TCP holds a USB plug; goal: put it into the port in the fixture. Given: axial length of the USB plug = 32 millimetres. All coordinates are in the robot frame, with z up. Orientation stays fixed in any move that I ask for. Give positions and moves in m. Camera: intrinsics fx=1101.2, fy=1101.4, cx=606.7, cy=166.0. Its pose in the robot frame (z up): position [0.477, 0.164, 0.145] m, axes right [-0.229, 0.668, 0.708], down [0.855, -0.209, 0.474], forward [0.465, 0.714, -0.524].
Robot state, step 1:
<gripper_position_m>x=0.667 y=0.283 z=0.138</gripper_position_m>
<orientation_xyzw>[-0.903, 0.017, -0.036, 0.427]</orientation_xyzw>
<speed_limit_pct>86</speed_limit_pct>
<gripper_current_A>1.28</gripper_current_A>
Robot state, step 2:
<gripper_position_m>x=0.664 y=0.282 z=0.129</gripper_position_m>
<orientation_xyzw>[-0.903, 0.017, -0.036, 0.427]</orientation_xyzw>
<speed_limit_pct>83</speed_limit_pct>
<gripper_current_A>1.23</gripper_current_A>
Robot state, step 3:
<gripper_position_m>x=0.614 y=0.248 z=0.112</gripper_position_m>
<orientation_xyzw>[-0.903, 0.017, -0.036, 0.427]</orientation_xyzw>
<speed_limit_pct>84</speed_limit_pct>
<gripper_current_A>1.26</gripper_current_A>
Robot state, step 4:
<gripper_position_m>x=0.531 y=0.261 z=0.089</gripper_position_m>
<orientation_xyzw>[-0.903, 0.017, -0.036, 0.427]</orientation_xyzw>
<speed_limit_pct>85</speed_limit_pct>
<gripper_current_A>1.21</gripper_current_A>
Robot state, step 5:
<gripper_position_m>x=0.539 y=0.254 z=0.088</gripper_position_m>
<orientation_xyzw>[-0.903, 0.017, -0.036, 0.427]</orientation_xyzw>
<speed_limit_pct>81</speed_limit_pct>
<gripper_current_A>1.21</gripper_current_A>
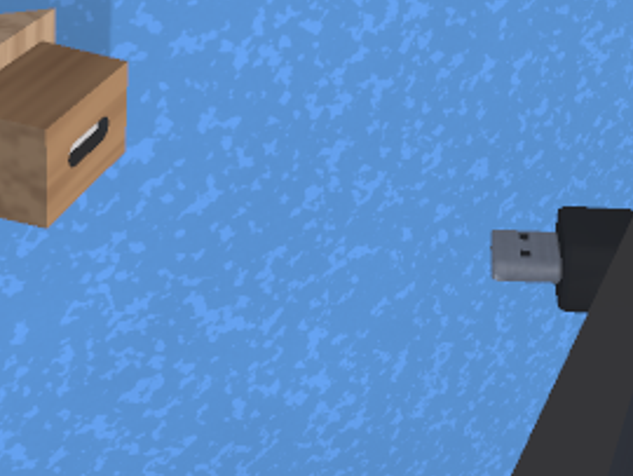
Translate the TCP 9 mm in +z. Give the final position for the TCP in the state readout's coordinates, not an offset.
x=0.539 y=0.254 z=0.097
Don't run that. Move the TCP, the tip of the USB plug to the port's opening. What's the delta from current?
x=0.000 y=-0.025 z=-0.036
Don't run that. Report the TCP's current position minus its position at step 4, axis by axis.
x=0.008 y=-0.007 z=-0.001
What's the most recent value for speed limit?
81%
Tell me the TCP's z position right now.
0.088 m
